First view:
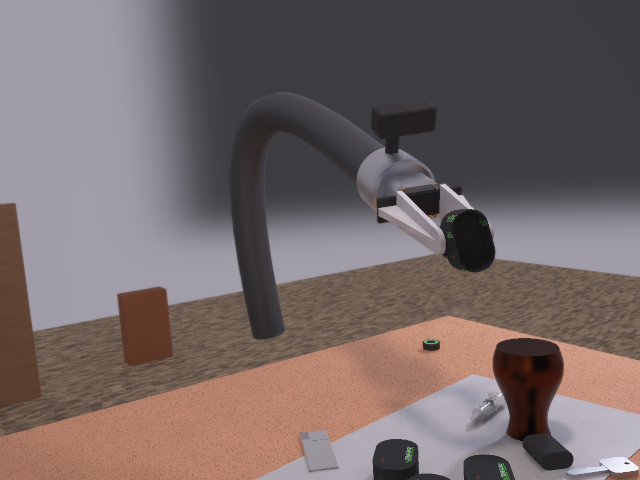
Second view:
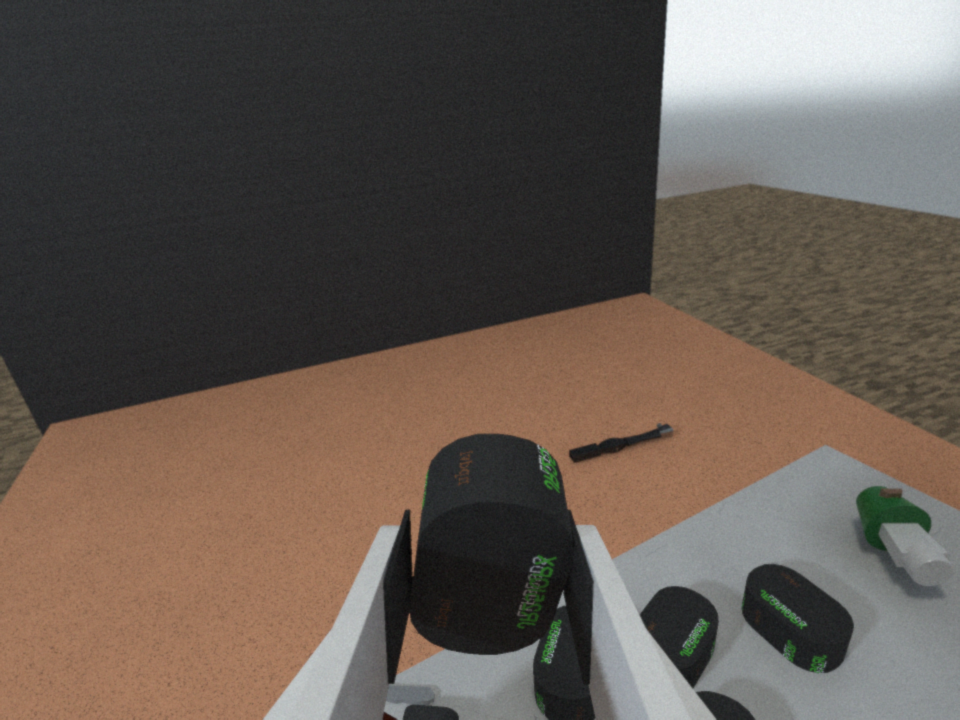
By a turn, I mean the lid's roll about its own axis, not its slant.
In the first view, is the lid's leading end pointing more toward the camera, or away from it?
toward
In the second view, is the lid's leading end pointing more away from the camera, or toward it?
away
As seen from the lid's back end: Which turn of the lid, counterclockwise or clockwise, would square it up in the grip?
counterclockwise
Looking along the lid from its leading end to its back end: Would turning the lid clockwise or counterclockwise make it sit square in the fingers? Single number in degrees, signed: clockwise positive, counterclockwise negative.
+9
